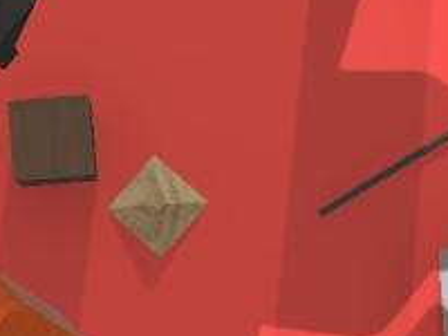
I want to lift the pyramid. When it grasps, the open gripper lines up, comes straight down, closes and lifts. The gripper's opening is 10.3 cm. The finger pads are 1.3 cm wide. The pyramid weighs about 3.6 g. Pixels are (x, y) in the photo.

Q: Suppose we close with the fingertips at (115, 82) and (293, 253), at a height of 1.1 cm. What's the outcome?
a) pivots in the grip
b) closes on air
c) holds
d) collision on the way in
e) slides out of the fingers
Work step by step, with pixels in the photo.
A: Way in: clear.
Between the pads: nothing. They close 1.2 cm to the side of it.
Answer: b
